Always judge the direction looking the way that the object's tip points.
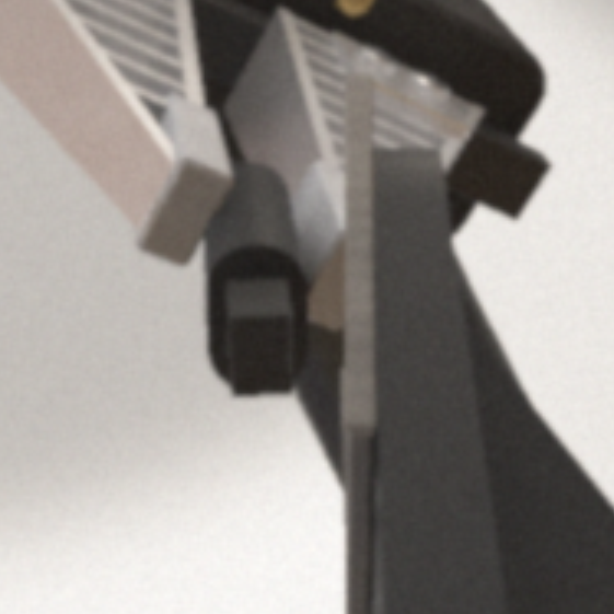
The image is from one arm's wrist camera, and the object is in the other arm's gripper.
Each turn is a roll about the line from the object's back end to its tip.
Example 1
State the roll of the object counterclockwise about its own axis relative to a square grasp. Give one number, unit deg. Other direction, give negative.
-29
